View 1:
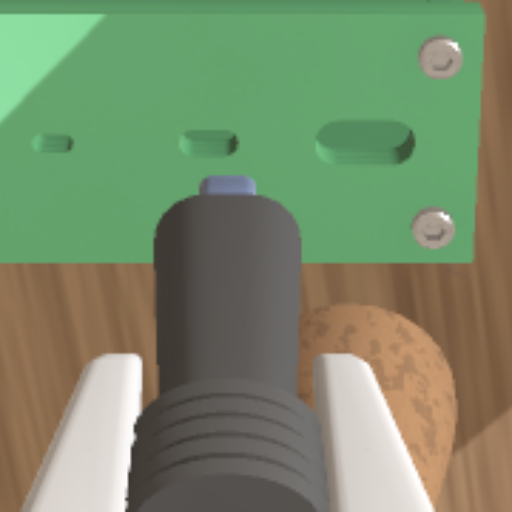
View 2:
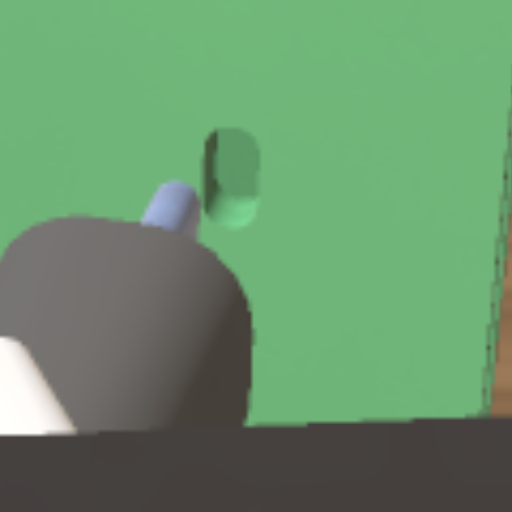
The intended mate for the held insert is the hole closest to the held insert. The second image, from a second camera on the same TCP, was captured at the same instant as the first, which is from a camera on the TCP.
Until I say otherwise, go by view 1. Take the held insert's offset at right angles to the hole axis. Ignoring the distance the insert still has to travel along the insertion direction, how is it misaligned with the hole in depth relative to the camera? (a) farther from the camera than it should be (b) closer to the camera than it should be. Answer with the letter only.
b
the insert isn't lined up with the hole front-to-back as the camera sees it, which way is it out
forward, toward the camera
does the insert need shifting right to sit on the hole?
no
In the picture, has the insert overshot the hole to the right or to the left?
It has overshot to the right.
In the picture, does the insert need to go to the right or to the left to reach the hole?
It needs to go to the left.
